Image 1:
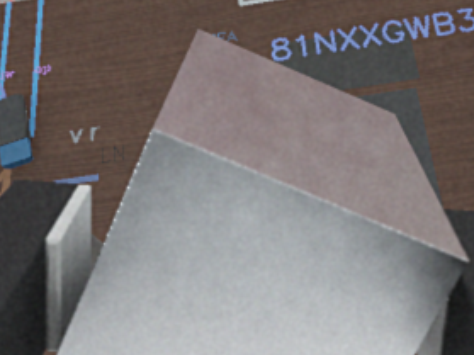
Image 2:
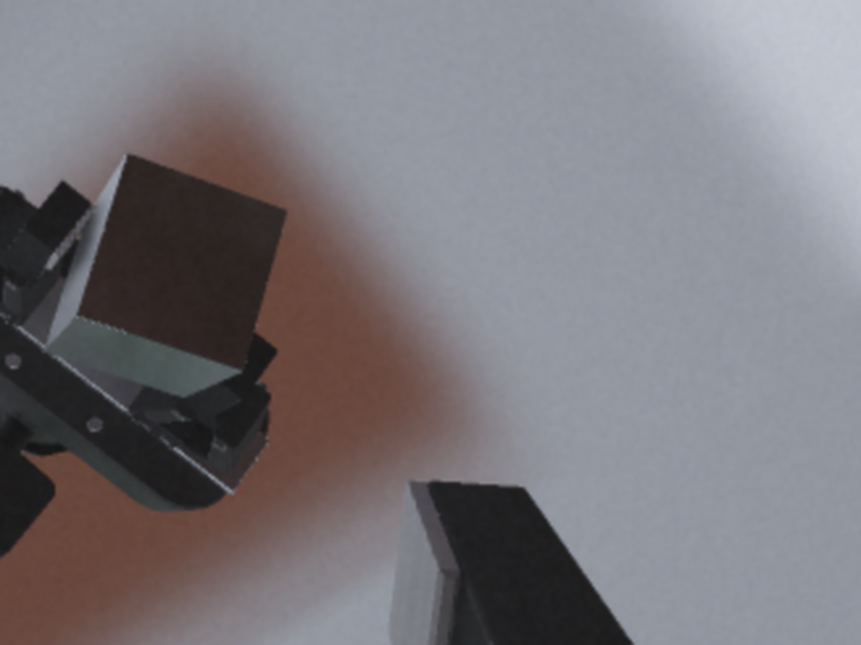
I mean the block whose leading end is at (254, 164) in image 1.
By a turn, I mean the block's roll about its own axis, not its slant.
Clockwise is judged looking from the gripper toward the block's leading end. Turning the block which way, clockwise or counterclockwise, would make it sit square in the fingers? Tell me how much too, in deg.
Counterclockwise, 20°
